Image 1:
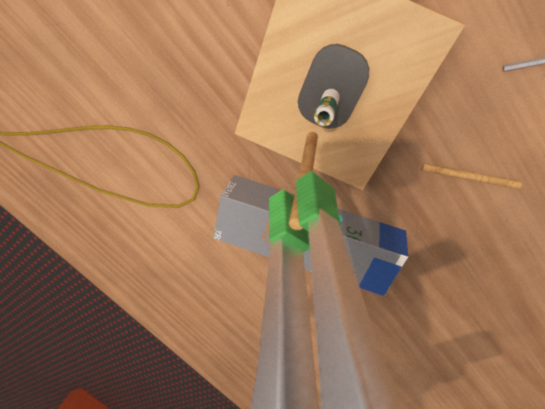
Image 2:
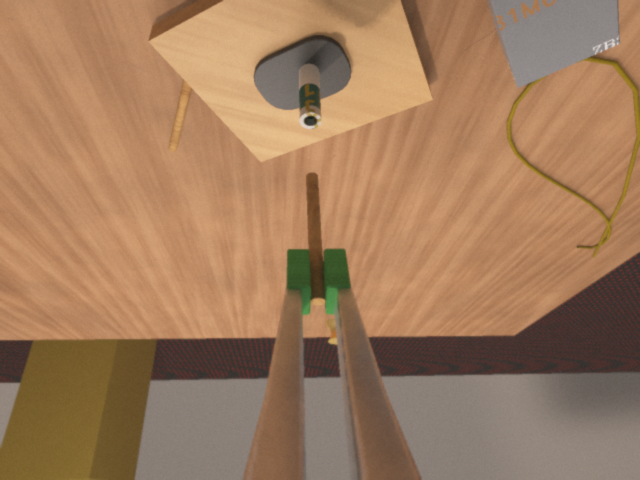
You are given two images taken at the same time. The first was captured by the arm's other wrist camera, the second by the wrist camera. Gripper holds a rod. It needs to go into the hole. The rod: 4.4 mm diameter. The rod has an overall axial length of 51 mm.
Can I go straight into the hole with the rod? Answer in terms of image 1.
No. Swing the rod's back end 5° left and 4° towards the camera, pivoting on its tip. Shift the rod 1.5 mm right and 1.0 mm away from the camera. Then slide it straight in.
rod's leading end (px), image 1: [312, 136]
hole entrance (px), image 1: [323, 116]
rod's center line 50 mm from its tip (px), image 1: [297, 221]
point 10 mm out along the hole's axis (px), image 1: [320, 125]
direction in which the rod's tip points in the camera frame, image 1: [0.17, -0.62, 0.76]
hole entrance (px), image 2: [310, 121]
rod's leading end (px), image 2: [311, 176]
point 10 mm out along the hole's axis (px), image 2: [311, 140]
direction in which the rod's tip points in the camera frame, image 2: [-0.04, -0.80, 0.60]
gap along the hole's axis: 25.8 mm
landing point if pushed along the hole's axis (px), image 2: [310, 124]
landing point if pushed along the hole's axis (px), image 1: [321, 113]
